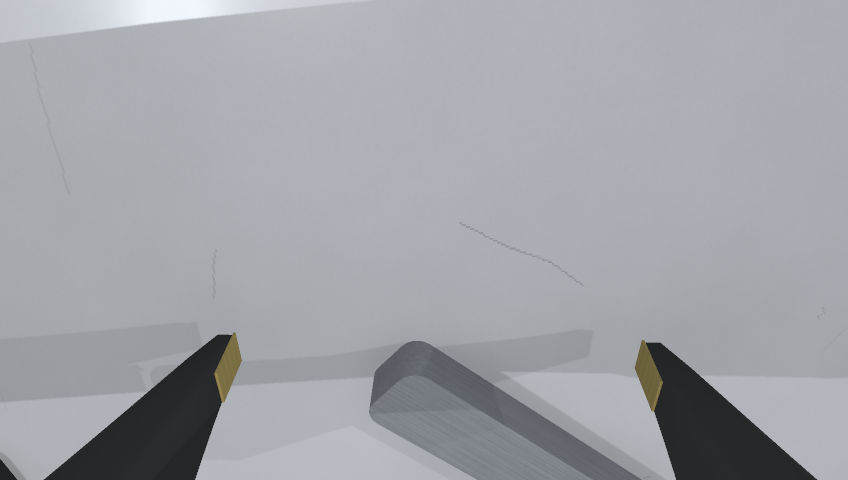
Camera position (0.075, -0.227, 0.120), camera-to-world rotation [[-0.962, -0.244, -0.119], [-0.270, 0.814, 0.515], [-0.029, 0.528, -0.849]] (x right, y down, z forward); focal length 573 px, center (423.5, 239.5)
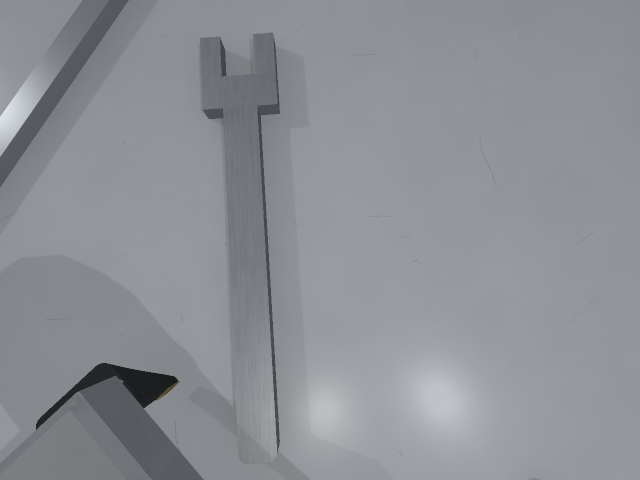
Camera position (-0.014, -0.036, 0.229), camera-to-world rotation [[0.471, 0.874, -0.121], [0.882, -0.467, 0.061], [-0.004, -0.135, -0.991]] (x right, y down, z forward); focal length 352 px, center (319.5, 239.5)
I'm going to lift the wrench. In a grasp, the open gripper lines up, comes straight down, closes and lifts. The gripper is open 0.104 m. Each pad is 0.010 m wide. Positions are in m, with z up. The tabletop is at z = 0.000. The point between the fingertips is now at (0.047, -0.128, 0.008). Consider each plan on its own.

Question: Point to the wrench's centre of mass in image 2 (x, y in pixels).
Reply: (247, 214)

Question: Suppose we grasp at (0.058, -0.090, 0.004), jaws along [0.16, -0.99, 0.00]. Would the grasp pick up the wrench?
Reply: No.

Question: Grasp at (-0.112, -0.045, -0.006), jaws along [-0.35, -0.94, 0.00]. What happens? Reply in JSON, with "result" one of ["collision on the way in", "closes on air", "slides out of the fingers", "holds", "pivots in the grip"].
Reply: {"result": "collision on the way in"}
